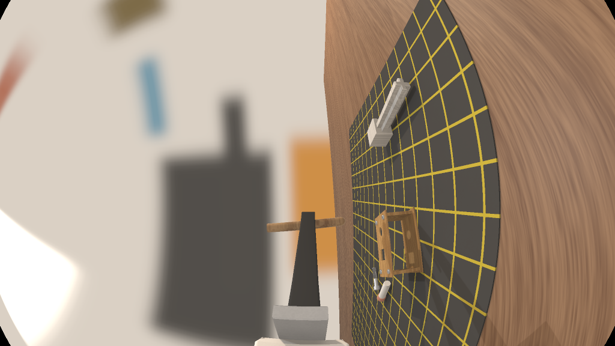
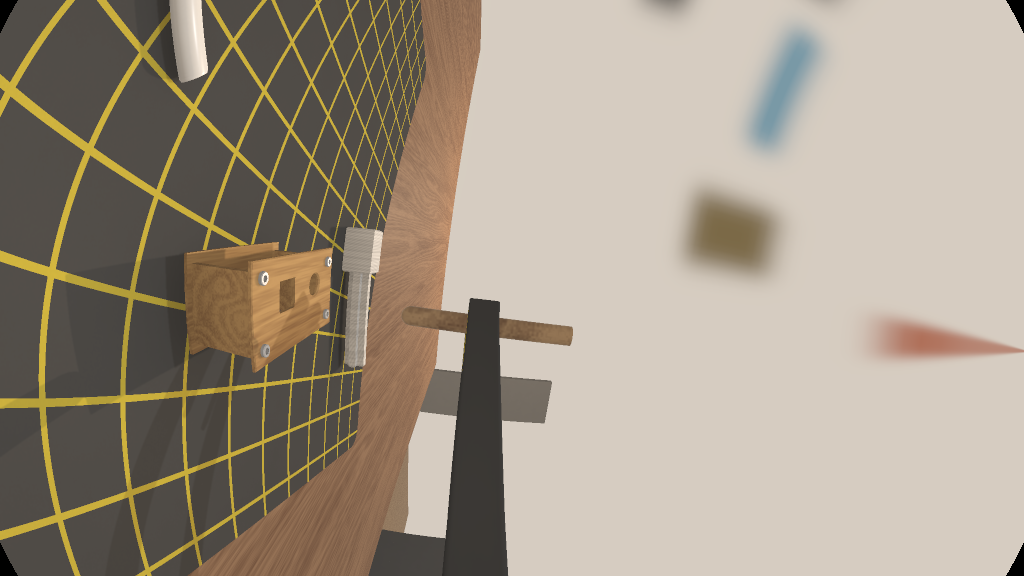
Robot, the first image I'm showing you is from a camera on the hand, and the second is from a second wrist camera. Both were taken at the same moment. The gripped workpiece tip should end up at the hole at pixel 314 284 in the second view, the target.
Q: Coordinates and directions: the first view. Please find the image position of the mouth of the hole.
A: (380, 232)

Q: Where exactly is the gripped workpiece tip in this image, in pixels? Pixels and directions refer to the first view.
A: (345, 220)

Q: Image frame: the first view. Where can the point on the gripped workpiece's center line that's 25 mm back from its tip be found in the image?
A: (317, 223)

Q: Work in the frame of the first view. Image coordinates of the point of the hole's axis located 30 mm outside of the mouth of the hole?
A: (350, 234)

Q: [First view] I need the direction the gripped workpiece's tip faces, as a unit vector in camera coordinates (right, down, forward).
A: [1.00, -0.09, 0.01]

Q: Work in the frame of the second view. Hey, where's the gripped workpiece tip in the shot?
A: (401, 314)

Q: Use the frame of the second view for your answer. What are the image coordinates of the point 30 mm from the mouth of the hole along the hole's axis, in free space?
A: (384, 294)

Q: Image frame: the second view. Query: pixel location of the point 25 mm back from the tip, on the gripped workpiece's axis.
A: (460, 322)

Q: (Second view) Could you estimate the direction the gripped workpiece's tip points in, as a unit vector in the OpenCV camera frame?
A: [-0.99, -0.13, -0.04]

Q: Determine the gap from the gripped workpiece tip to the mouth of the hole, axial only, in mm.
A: 35

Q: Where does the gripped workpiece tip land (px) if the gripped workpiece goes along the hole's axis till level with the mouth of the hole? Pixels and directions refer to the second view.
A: (325, 303)

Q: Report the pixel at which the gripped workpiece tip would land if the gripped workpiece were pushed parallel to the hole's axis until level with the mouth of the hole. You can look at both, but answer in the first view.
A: (382, 218)

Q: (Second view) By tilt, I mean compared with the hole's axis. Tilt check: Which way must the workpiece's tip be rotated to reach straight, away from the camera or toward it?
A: The tip must be rotated 3.8° toward the camera.

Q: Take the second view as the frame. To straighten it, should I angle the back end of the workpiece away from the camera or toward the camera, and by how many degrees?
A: Away from the camera, 3.8 degrees

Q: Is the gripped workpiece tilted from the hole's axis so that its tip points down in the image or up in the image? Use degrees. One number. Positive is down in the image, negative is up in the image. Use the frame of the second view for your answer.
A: -0.7

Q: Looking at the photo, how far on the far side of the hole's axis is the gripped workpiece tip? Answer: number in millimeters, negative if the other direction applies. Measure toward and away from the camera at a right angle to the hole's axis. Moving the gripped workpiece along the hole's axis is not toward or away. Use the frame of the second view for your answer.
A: 13

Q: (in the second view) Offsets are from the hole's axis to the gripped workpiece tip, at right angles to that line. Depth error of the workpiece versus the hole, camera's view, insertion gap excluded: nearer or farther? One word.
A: farther

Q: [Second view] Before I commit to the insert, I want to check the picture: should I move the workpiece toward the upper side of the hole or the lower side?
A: Move it toward the upper side in the picture.

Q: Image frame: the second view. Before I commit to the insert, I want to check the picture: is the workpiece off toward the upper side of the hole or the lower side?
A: It's off toward the lower side in the picture.

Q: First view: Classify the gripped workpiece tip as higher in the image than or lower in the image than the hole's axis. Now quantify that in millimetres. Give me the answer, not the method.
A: 13 mm higher

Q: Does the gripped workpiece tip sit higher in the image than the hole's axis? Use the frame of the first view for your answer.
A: yes
